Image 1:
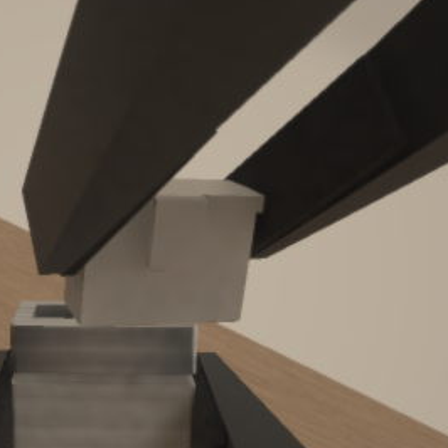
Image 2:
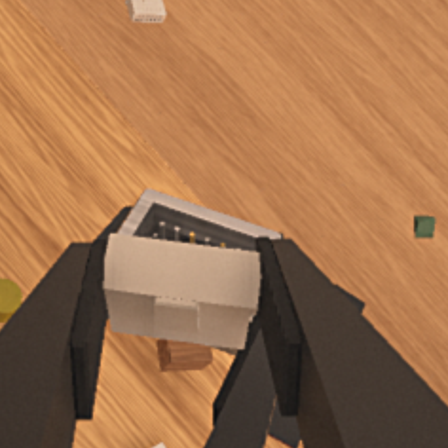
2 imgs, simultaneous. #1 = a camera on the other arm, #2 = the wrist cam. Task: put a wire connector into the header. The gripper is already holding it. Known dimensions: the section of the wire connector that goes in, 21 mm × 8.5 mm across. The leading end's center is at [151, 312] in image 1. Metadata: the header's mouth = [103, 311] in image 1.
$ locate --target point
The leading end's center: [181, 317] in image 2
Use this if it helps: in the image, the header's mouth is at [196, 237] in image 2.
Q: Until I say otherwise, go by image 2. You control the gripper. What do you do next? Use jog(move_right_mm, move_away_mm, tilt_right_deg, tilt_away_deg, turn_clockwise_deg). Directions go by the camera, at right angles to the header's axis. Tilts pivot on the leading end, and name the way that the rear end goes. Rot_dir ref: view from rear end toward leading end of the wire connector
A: jog(2.4, 20.0, 0, 9, 16)
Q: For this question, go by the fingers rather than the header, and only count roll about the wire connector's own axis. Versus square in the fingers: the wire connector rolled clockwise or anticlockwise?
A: clockwise
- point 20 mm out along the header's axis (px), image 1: [105, 181]
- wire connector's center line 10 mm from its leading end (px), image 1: [159, 237]
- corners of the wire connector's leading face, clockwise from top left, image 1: [63, 302], [212, 298], [239, 322], [80, 329]
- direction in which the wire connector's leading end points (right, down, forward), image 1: [-0.07, 0.94, 0.32]
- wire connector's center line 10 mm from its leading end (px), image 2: [181, 290]
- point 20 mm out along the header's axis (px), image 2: [198, 160]
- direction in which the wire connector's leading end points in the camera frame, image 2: [0.03, 0.58, 0.81]
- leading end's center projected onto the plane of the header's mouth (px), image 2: [181, 332]
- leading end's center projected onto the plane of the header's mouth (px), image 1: [150, 347]
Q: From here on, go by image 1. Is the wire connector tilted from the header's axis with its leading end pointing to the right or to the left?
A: left
